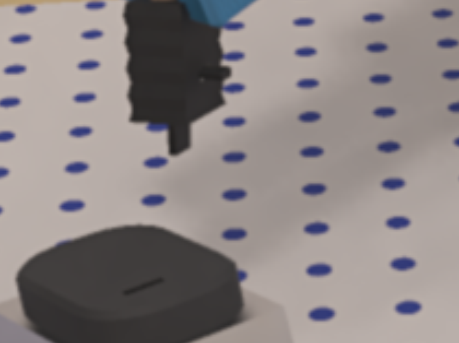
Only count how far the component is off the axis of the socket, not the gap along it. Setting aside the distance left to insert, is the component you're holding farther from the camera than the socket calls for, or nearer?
Farther
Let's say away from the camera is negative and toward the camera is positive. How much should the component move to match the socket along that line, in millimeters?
+21.1 mm
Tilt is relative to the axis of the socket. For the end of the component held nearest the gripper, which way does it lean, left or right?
right
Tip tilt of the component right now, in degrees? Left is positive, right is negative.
+9°
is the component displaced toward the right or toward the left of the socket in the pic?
toward the right
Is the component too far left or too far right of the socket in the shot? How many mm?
Right, 11.3 mm
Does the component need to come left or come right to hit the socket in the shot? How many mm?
Left, 11.3 mm
